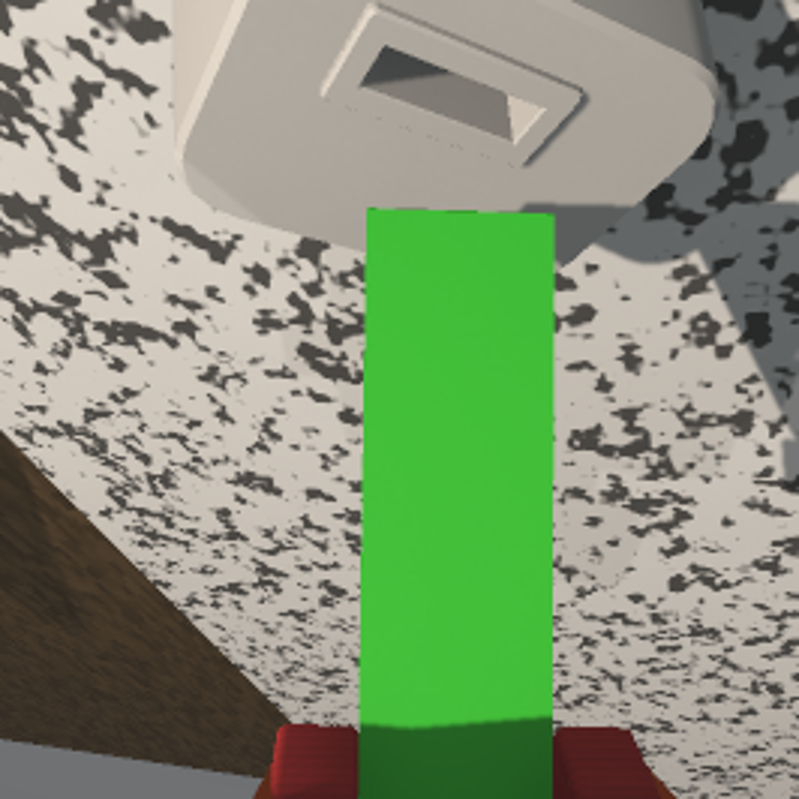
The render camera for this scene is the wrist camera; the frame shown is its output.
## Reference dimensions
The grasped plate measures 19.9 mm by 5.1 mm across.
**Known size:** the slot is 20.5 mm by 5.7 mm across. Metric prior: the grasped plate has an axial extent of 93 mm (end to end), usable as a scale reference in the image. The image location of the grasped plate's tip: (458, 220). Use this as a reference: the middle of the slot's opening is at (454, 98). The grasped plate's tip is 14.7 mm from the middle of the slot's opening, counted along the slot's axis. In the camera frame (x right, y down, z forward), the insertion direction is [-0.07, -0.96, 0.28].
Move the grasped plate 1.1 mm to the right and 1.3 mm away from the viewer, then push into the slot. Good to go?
Not yet. That move goes the wrong way. Swing the grasped plate's rear end 7° to the right and 12° toward the viewer, pivoting on its tip. Roll it 27° clockwise, as seen from its rear end. Move the grasped plate 1.1 mm to the right and 1.3 mm toward the viewer. Then guide it straight in.
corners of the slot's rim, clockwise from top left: (385, 47), (543, 109), (513, 143), (360, 87)
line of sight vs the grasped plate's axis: 65°
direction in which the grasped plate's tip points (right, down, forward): [0.01, -1.00, 0.06]
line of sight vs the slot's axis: 47°
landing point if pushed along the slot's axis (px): (445, 109)
